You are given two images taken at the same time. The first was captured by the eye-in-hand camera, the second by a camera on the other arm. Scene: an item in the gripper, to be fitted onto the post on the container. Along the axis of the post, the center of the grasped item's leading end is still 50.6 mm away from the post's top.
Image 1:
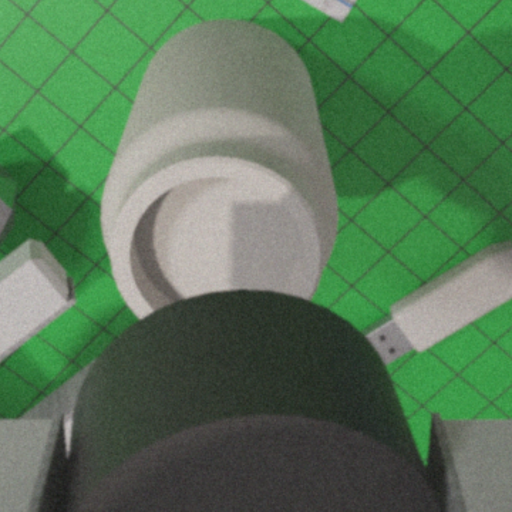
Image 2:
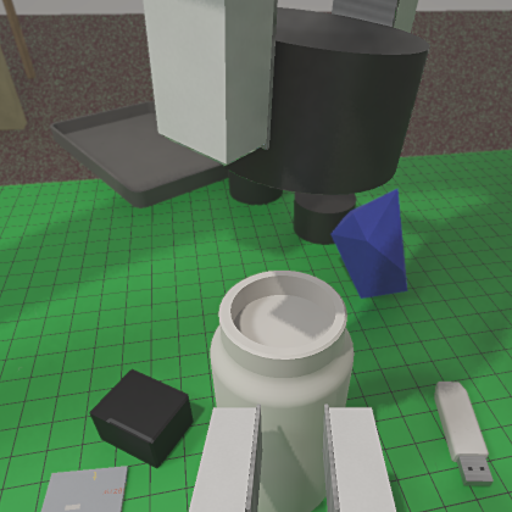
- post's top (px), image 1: (217, 258)
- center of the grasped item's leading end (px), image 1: (236, 429)
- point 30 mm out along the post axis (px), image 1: (212, 341)
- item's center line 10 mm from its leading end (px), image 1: (242, 477)
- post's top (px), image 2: (283, 308)
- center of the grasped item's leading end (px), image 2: (303, 151)
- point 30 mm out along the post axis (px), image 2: (285, 227)
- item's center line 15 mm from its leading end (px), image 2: (312, 87)
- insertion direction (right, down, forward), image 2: [-0.03, 0.75, 0.66]
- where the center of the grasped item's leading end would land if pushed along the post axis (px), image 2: (295, 304)
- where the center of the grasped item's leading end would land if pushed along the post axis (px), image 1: (238, 268)

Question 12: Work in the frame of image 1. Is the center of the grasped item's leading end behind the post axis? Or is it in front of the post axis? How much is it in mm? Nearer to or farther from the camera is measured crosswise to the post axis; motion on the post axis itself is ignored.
2 mm behind

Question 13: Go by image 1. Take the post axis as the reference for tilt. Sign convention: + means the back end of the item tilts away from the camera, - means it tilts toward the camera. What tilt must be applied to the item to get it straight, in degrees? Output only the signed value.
-2

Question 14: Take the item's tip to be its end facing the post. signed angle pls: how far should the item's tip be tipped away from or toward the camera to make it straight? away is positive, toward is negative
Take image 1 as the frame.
+2°

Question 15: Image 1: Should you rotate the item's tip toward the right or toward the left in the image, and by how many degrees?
Toward the right, 5°

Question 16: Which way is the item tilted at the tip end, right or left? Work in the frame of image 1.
Left

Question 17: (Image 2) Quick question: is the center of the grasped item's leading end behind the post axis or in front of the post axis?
behind
